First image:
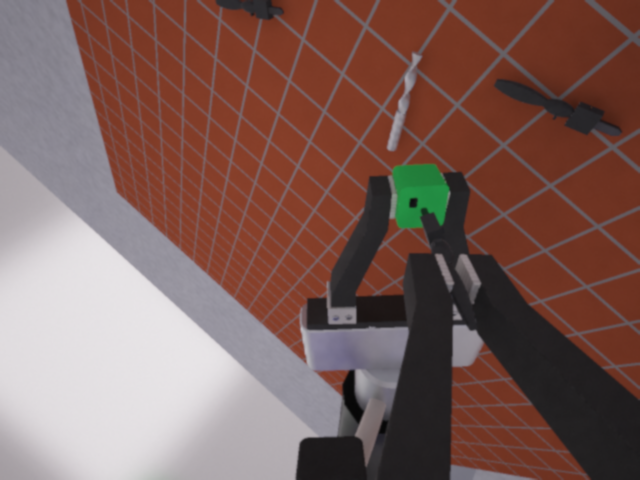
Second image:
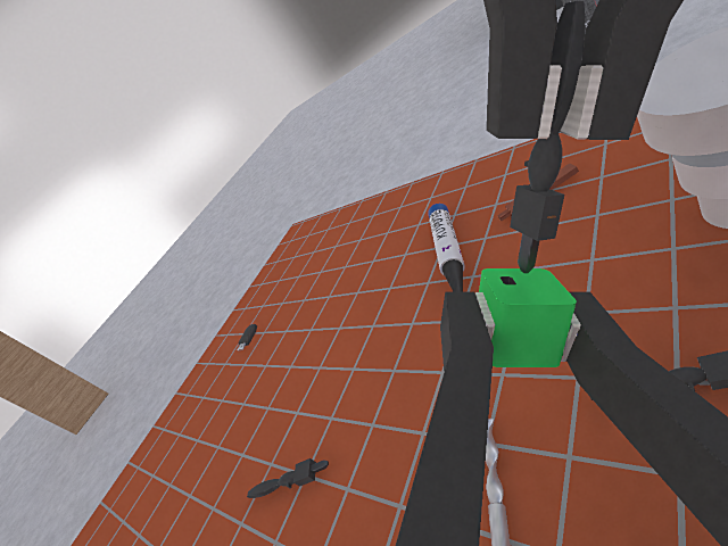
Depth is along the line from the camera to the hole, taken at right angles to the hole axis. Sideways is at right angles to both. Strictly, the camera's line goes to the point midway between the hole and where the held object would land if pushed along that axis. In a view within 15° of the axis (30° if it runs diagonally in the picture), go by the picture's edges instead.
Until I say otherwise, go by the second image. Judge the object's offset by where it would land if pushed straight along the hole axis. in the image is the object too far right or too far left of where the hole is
too far right
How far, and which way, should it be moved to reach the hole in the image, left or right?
3.9 mm left
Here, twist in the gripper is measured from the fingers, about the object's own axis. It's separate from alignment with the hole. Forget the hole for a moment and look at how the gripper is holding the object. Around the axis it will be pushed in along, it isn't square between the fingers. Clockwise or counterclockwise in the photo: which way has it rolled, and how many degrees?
counterclockwise, 24 degrees
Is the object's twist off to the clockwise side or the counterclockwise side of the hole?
counterclockwise
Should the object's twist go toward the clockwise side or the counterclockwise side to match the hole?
clockwise
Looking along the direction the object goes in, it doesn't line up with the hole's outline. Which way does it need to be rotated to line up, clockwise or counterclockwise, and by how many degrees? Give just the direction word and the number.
clockwise 19
